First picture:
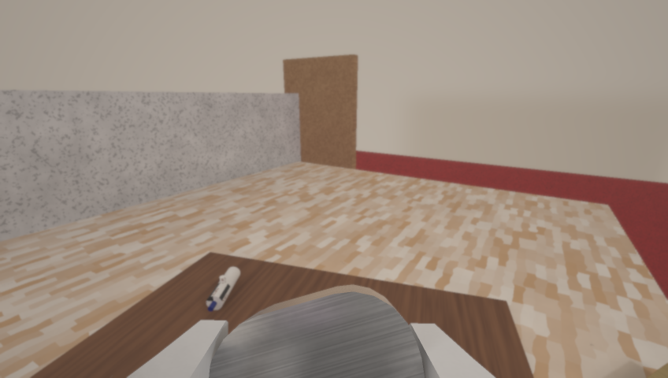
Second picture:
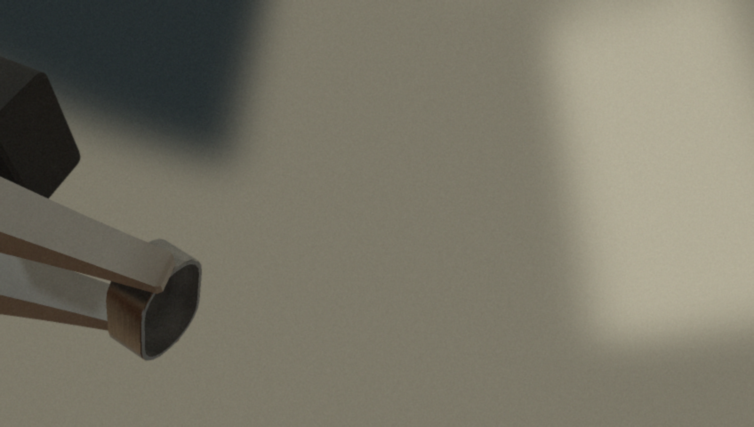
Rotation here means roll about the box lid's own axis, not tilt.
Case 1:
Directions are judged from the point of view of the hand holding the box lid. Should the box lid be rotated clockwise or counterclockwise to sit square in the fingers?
clockwise

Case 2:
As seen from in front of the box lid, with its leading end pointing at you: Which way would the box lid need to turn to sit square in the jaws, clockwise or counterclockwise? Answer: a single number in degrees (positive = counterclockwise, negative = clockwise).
17
